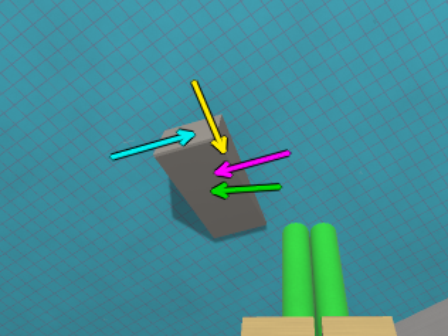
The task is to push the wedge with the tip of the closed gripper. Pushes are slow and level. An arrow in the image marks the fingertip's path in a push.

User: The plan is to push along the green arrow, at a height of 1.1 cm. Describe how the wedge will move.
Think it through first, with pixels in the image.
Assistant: The push goes from [278, 186] to [214, 191].
In the image, it goes mostly left.
The center of mass is at [209, 172].
The push's line passes below the center of mass.
Pushing left, below the center of mass, turns it clockwise.
Answer: It slides, and turns clockwise by about 35° (seen from above).
